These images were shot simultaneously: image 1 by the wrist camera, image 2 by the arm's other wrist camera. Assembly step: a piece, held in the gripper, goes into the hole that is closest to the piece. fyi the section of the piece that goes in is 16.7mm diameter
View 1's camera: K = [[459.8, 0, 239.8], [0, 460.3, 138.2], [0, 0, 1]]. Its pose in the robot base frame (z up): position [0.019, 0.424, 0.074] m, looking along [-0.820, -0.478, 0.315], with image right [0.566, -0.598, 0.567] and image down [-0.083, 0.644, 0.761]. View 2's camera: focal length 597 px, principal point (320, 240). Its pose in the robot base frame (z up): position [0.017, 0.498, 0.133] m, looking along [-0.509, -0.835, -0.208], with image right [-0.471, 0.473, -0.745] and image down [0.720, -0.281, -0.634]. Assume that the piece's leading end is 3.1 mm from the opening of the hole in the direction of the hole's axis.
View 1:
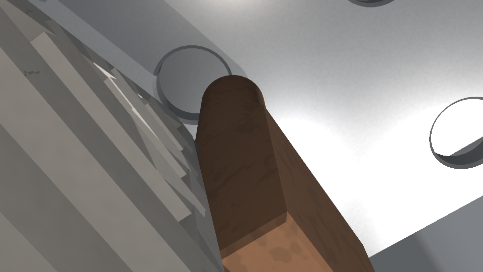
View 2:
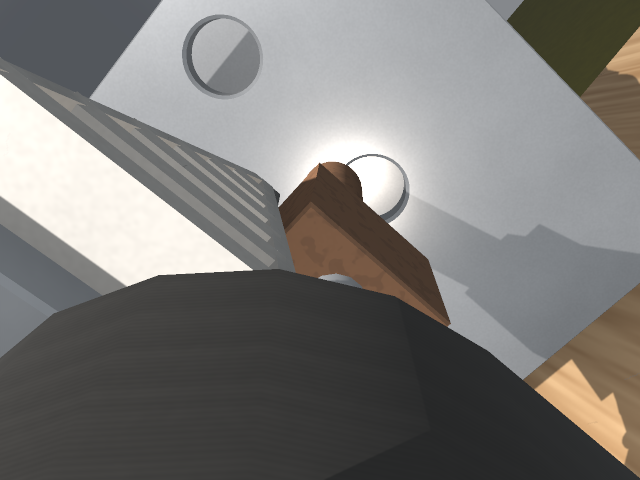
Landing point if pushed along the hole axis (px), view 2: (332, 186)
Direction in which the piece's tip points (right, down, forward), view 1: [-0.03, -0.39, 0.92]
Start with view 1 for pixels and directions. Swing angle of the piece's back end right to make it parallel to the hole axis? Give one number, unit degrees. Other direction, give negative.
-1
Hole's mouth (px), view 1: (193, 86)
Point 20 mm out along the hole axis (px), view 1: (186, 109)
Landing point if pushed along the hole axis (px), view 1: (232, 100)
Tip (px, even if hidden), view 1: (232, 103)
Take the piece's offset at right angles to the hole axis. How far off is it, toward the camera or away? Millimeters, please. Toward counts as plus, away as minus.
-2.3 mm
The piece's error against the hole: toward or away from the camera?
Away
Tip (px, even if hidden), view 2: (332, 189)
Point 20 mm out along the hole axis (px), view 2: (375, 211)
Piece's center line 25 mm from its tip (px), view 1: (234, 140)
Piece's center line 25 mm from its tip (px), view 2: (330, 214)
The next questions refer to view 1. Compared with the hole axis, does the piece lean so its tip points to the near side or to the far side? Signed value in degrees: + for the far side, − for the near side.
-1
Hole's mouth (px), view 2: (371, 191)
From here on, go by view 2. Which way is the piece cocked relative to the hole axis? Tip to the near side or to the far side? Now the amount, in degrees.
1° to the far side
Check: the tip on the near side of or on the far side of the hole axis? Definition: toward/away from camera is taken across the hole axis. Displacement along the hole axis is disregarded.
Near side
